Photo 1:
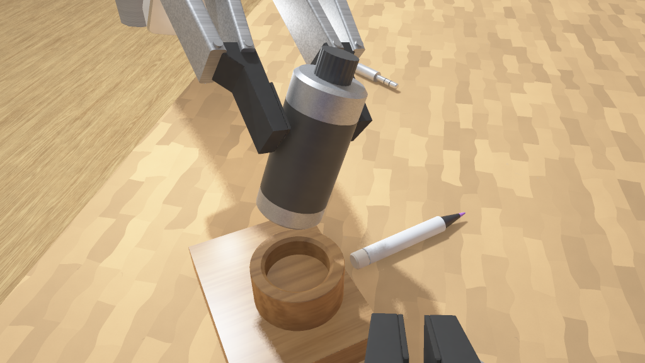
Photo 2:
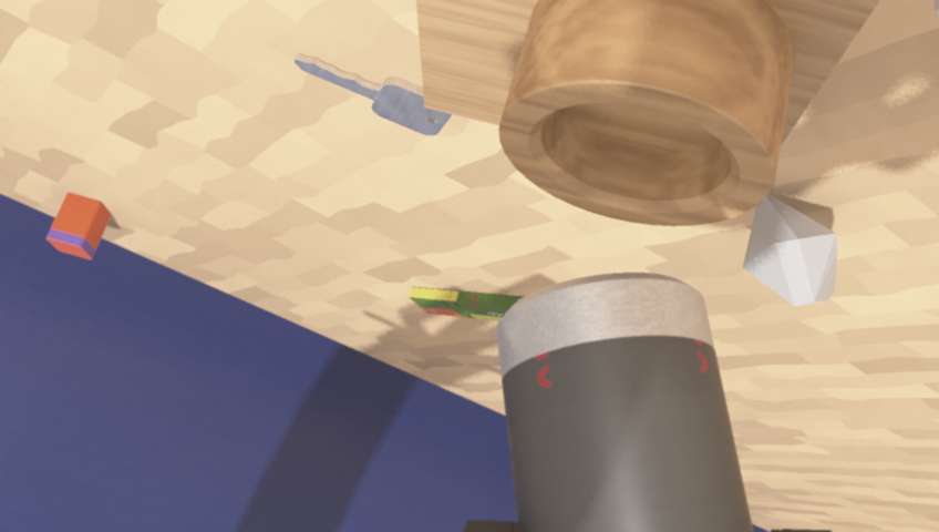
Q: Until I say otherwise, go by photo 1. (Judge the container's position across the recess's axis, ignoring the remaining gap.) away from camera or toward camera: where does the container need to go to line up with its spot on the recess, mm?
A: toward camera, 7.2 mm
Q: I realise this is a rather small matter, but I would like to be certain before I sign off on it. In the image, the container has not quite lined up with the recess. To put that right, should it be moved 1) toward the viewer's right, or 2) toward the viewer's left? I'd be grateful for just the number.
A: 1
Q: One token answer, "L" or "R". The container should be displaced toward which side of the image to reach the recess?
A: R
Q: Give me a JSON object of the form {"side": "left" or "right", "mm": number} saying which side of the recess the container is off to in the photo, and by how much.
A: {"side": "left", "mm": 3.2}
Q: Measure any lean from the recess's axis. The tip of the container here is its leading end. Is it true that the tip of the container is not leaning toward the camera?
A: No
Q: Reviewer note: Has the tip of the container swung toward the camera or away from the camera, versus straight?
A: The tip has swung 10° toward the camera.
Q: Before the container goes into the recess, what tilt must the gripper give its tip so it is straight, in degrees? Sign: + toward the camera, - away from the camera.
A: -10°
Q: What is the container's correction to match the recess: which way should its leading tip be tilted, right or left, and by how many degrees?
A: Right, 19 degrees
